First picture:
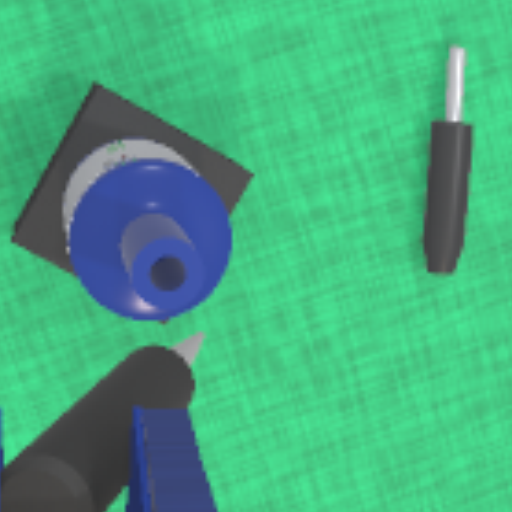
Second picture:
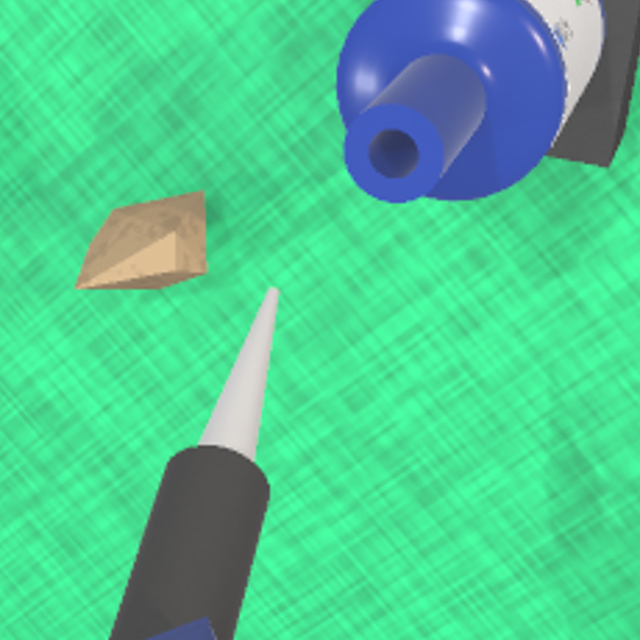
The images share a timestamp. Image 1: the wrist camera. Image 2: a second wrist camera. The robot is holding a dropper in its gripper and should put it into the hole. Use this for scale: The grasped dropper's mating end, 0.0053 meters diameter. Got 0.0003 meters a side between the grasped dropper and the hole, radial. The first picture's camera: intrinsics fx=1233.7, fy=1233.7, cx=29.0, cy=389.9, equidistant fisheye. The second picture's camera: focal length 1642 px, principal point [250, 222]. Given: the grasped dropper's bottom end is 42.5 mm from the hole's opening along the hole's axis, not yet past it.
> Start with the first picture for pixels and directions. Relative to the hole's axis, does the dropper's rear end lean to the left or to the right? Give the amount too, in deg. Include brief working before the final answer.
Leading end at [200, 335]
50 mm back along its center line: [88, 456]
If it were straight, that would be at [272, 477]
The difference has a component of 181.7 px to the left
At about 10.88 px/mm, that's 181.7 / 10.88 = 16.7 mm
Its rear end leans asin(16.7 / 50) = 20° that way, so its leading end points to the right
So: left, 20 degrees
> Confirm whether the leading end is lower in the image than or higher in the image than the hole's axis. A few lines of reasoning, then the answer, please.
Leading end at [200, 335], hole at [167, 273]
Gap along the axis ≈ 42.5 mm
Pushed straight in, it lands at [165, 268]
Its miss has a component of 5.2 px toward the top of the picture
Scale that way ≈ 6.02 px/mm
Offset = 5.2 / 6.02 = 0.9 mm
So: higher
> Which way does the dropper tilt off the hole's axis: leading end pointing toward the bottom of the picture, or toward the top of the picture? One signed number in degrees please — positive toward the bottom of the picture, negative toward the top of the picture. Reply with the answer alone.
+1
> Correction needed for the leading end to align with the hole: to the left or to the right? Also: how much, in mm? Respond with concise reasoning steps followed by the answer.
Leading end at [200, 335], hole at [167, 273]
Gap along the axis ≈ 42.5 mm
Pushed straight in, it lands at [165, 268]
Its miss has a component of 2.5 px to the left
Scale that way ≈ 6.11 px/mm
Offset = 2.5 / 6.11 = 0.4 mm
So: right, 0.4 mm
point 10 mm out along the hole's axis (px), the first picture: [174, 287]
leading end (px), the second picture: [273, 291]
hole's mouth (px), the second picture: [393, 153]
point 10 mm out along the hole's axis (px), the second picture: [370, 180]
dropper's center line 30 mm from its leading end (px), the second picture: [201, 537]
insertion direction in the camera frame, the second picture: [0.32, -0.32, 0.89]
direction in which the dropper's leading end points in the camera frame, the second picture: [0.20, -0.61, 0.76]
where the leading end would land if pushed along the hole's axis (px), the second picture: [387, 159]
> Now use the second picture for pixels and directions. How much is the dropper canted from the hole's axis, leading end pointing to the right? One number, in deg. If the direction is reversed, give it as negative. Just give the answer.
-6
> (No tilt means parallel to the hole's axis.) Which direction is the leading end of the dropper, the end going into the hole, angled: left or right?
left
